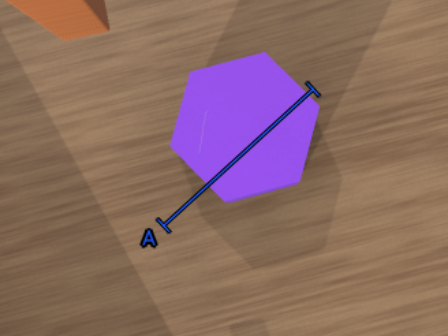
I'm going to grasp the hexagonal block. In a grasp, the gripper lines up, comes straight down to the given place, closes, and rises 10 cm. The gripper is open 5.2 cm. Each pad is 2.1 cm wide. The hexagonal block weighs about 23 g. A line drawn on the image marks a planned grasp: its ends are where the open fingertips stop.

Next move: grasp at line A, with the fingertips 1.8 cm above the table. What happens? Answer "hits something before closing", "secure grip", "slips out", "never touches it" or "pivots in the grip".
secure grip
